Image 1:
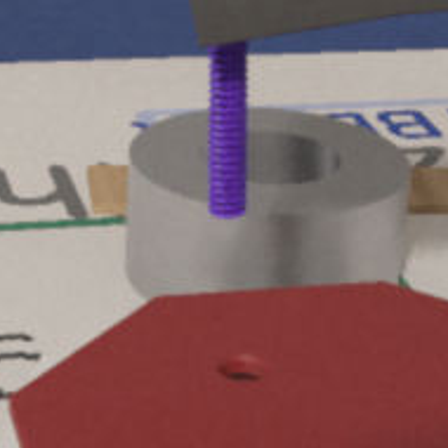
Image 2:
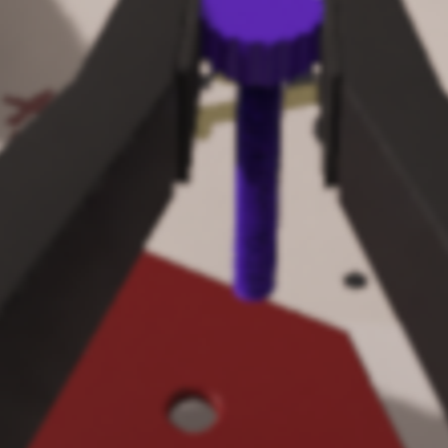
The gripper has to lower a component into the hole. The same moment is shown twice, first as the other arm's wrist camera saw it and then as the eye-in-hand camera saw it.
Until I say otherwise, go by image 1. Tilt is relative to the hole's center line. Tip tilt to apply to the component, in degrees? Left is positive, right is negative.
+3°

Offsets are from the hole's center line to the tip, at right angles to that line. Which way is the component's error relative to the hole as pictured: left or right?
Left

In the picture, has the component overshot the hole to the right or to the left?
It has overshot to the left.

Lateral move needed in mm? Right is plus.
3.4 mm

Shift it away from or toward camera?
Toward

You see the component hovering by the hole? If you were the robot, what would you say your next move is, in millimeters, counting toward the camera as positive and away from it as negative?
+6.9 mm
